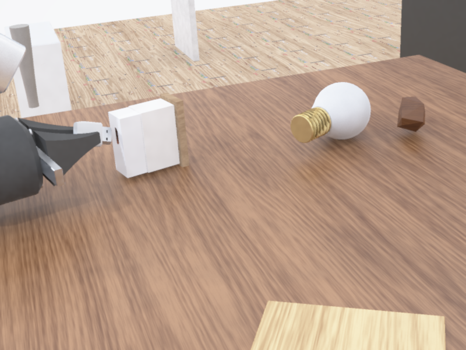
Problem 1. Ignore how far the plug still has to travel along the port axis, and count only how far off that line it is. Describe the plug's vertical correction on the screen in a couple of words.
Move it down
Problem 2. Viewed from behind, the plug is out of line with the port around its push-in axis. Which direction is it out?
Counterclockwise
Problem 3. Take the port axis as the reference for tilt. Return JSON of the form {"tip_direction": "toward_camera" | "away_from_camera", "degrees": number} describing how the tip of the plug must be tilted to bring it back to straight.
{"tip_direction": "toward_camera", "degrees": 8}
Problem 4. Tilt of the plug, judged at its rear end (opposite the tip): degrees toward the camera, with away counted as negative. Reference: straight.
8°
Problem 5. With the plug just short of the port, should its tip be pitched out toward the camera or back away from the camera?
Out toward the camera
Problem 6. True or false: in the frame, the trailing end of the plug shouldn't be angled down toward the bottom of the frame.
False
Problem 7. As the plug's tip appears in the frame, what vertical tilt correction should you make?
Tip tilted up
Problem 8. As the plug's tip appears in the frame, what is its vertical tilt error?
Tip tilted down
